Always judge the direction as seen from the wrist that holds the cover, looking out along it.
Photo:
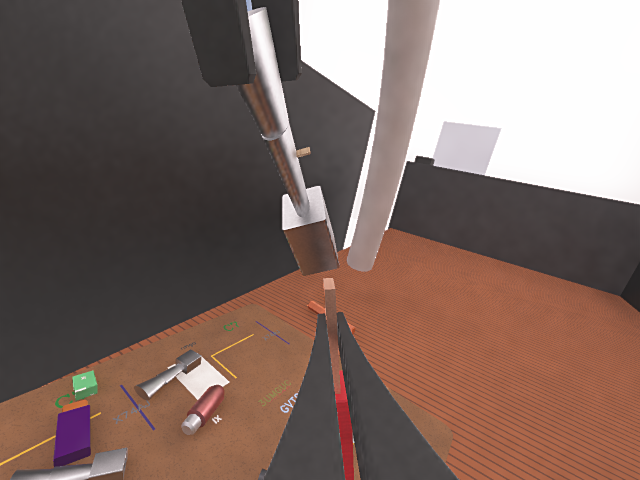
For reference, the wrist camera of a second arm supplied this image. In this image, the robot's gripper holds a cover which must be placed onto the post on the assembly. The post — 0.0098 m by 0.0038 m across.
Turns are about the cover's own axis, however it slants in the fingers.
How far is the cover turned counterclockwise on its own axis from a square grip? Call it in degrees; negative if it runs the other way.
+20
